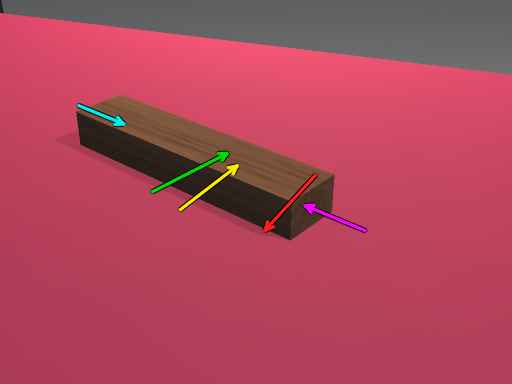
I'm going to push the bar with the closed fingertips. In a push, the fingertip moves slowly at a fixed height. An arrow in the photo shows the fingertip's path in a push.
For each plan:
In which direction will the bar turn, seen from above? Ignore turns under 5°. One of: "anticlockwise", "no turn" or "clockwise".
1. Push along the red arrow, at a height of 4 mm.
clockwise
